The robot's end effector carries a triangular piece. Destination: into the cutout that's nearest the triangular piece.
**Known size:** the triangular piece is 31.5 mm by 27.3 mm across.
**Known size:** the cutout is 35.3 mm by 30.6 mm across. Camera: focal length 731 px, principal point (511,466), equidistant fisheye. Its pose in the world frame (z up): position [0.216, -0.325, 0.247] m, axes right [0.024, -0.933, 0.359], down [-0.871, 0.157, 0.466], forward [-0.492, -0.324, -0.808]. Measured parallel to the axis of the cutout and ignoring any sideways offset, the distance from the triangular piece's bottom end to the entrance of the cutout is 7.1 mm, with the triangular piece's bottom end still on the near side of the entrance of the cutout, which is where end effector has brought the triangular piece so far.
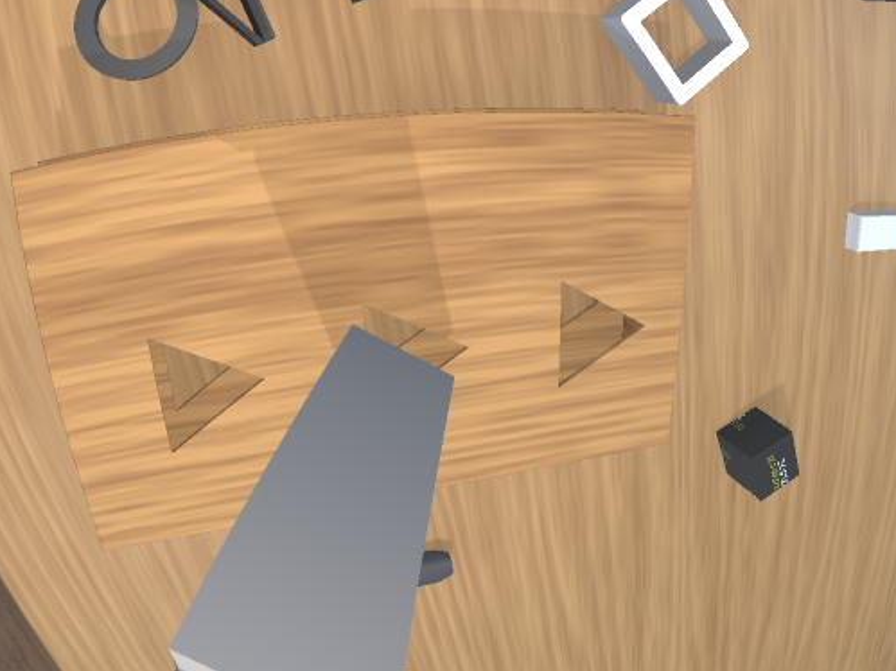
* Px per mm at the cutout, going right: 3.4
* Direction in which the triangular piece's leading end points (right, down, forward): [0.00, -0.49, 0.87]
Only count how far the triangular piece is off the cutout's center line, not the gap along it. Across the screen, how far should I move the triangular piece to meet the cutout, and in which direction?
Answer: 5.2 mm to the right
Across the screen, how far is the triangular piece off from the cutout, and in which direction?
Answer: 5.2 mm to the left
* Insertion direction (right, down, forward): [-0.36, -0.47, 0.81]
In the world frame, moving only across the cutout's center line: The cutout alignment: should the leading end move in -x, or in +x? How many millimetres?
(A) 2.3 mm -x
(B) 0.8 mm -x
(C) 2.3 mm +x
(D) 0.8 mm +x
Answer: C
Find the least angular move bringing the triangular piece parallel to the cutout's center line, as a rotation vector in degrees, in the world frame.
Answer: [21, 0, 0]
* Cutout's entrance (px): (401,357)
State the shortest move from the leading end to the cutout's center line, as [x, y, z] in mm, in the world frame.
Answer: [2.3, -5.1, 0.0]
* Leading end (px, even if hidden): (389,375)
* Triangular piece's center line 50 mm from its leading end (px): (356,463)
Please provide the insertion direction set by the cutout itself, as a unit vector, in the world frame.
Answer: [0.00, 0.00, -1.00]
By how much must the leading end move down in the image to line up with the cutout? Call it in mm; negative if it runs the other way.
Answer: -2.2
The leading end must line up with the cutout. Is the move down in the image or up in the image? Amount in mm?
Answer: Up, 2.2 mm
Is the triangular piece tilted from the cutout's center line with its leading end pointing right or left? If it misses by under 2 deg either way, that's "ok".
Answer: Right
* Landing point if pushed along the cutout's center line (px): (384,366)
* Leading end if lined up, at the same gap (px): (407,365)
